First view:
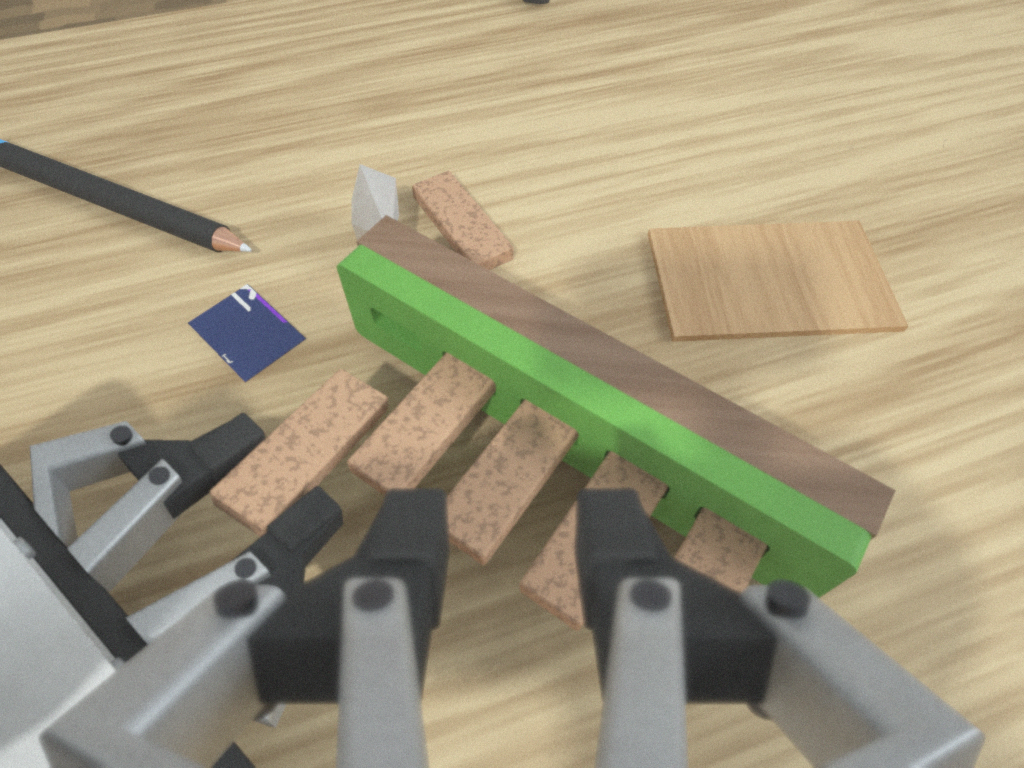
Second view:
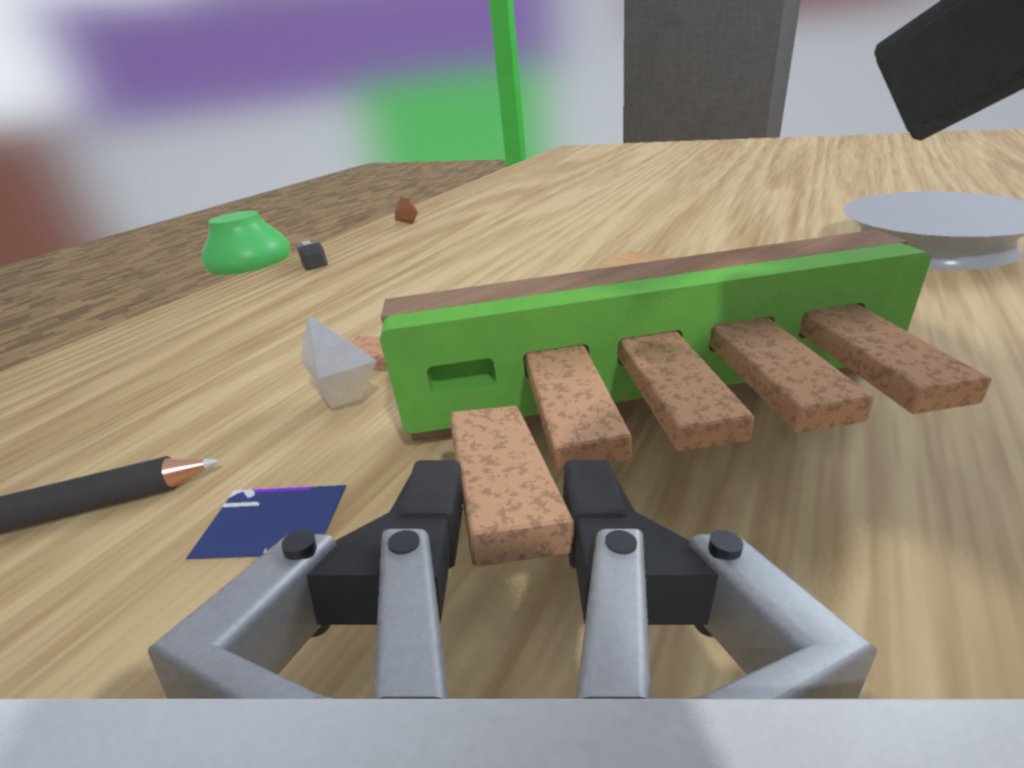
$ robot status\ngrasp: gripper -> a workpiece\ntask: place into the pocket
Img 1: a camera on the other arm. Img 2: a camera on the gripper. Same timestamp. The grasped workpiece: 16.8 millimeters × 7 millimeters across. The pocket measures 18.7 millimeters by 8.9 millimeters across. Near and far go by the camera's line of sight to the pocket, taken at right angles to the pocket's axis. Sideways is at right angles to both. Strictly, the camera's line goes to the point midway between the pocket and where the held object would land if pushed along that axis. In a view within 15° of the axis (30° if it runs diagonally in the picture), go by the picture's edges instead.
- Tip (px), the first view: (364, 388)
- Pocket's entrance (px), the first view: (396, 329)
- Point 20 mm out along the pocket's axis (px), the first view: (349, 376)
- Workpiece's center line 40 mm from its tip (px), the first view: (262, 491)
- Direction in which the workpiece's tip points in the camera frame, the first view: [0.49, -0.63, 0.61]
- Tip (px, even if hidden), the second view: (485, 421)
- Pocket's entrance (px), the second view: (462, 376)
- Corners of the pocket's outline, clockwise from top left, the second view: (425, 367), (493, 357), (497, 384), (431, 394)
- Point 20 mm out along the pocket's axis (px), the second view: (464, 417)
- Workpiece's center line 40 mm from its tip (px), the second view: (514, 514)
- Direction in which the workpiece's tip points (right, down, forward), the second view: [-0.18, -0.34, 0.93]
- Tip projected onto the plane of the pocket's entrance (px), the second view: (480, 380)
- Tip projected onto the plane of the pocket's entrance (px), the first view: (409, 341)
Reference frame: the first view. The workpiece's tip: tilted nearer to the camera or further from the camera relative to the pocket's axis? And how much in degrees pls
Further, 11 degrees
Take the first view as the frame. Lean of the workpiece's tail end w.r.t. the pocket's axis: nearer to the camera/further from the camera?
Nearer
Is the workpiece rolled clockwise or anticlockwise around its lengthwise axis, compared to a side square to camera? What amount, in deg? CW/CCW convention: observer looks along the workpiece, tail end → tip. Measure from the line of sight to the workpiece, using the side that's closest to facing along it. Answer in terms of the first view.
Anticlockwise, 23 degrees
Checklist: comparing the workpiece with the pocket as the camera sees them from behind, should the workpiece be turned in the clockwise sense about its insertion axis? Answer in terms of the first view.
No
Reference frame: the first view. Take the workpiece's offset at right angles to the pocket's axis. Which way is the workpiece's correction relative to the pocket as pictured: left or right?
Left
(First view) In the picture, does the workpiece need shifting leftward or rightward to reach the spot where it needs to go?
It needs shifting leftward.
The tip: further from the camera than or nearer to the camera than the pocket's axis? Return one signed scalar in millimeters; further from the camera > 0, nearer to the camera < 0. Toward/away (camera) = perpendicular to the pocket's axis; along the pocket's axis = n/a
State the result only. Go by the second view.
1.9
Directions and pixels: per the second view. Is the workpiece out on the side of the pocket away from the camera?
Yes
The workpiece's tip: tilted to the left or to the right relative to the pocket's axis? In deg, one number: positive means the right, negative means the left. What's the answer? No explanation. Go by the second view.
-4
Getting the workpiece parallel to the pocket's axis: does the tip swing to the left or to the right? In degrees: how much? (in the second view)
Right, 4 degrees
